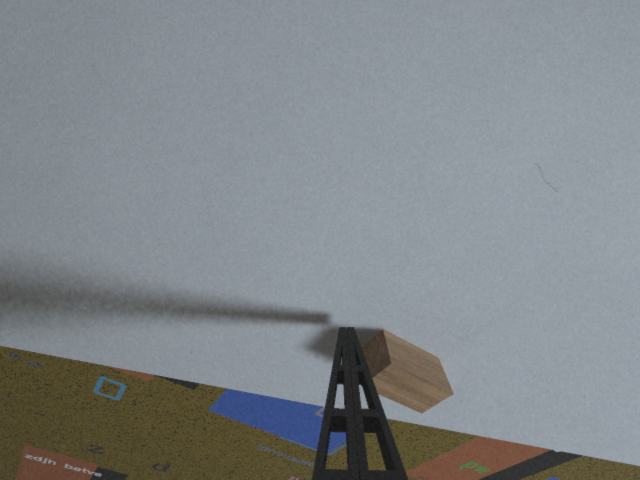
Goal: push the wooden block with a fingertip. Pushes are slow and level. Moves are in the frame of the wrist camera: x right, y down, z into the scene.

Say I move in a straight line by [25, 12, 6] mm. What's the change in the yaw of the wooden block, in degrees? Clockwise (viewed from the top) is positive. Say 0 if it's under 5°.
11

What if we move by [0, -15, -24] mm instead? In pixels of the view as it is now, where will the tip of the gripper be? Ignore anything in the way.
[351, 318]

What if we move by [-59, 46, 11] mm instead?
[244, 404]
